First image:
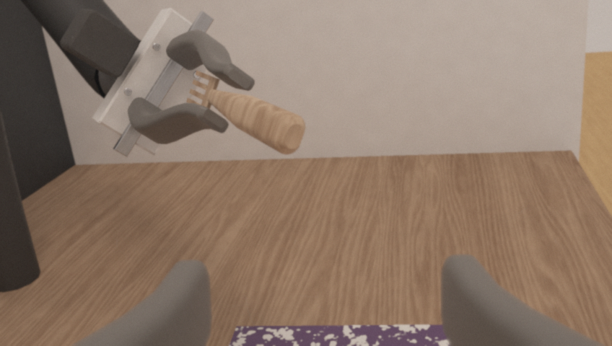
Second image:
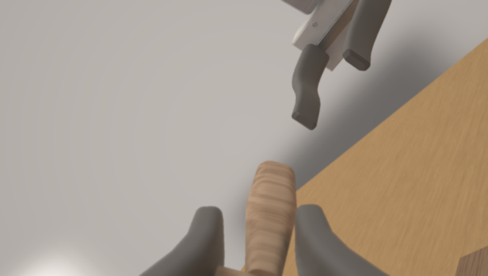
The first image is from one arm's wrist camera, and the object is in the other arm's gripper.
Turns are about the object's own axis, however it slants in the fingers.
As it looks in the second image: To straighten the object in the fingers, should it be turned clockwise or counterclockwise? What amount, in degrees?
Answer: Counterclockwise, 15°
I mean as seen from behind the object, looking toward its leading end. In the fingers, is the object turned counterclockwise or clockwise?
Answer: Clockwise
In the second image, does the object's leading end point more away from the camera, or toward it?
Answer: Away
